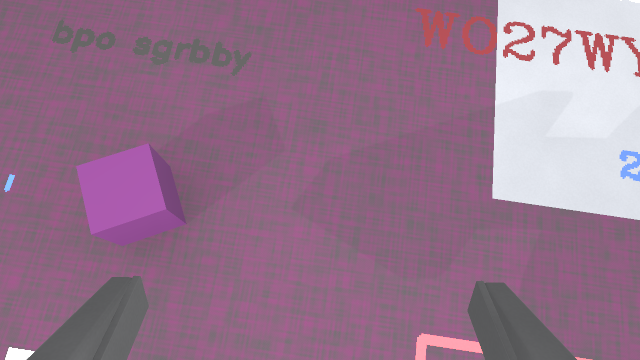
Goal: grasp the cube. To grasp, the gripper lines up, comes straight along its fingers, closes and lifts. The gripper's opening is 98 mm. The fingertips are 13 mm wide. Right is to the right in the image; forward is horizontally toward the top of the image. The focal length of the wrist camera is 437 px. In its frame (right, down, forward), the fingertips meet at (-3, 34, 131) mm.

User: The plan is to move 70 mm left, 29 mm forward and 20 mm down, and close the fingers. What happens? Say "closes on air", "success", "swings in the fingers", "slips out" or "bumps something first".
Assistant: success
